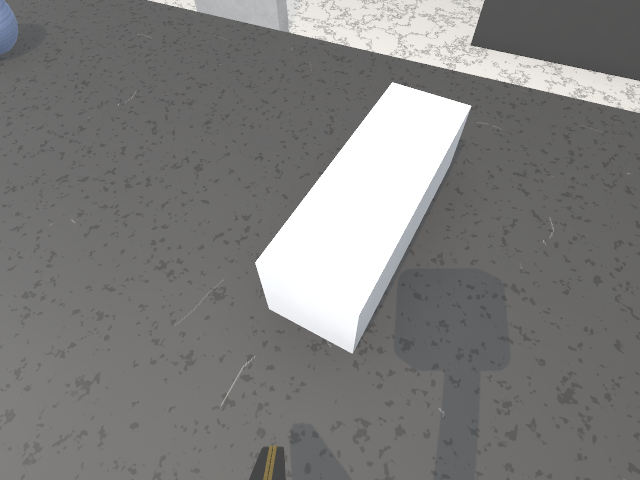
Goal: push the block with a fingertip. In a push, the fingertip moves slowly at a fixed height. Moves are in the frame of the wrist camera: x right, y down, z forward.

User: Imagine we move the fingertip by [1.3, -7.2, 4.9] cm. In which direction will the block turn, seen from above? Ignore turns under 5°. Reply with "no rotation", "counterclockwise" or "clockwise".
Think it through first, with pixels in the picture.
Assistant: The push goes from [273, 452] to [313, 249].
In the picture, it goes mostly up.
The center of mass is at [374, 203]. Projected to the push's height, it's at [375, 198].
The push's line passes left of the center of mass.
Pushing up, left of the center of mass, turns it clockwise.
Answer: clockwise

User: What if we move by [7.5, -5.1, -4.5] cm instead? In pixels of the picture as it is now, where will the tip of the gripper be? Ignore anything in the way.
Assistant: [561, 343]

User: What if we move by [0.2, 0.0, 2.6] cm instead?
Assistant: [286, 418]

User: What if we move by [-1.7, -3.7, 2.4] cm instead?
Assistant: [240, 332]
